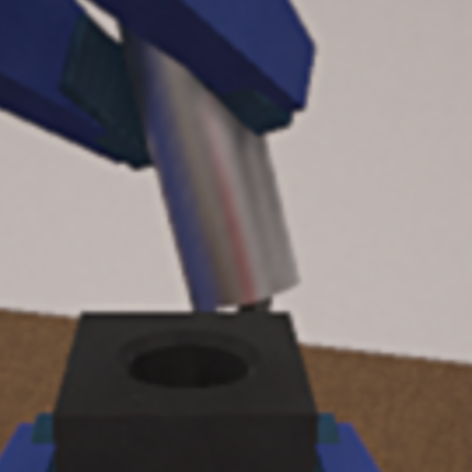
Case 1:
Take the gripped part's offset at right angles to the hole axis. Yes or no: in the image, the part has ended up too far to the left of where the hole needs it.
No

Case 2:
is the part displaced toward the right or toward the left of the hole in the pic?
toward the right

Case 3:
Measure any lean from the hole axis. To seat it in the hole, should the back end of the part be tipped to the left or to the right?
right

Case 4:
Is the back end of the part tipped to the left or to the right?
left

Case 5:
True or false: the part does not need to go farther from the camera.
False

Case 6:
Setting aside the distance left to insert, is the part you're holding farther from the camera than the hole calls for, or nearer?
Nearer

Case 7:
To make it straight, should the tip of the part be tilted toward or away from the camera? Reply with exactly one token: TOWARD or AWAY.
AWAY
